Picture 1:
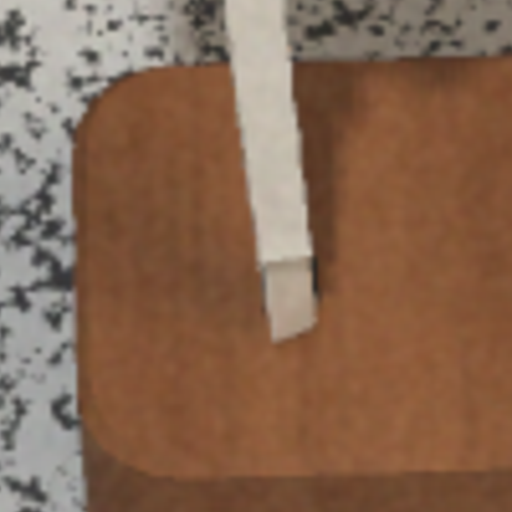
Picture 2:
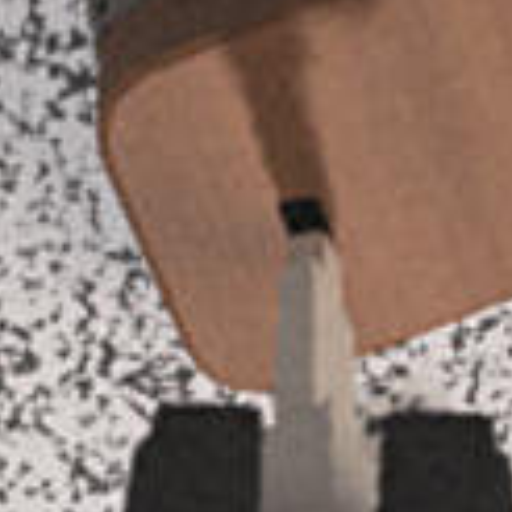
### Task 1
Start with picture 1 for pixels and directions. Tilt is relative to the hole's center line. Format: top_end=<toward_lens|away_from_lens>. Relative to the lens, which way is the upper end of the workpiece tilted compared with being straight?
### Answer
top_end=away_from_lens

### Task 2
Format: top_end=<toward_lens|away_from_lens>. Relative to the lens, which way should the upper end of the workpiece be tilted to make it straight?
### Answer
top_end=toward_lens

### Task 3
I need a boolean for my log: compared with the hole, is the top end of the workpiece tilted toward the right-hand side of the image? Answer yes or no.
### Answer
no

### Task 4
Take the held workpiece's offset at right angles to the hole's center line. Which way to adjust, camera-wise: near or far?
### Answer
Far.

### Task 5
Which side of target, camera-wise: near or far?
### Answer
Near.
